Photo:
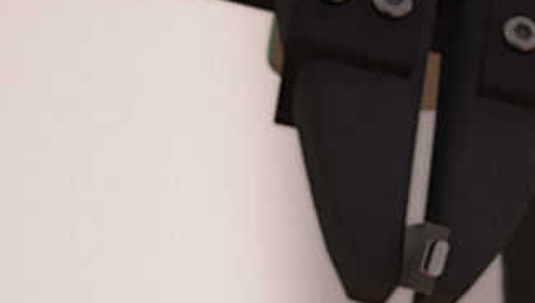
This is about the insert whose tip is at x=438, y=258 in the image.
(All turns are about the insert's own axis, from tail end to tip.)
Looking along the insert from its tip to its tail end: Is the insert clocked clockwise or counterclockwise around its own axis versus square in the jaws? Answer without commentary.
clockwise
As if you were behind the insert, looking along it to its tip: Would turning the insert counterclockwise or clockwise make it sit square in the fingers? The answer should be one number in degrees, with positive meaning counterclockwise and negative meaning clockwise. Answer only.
-6
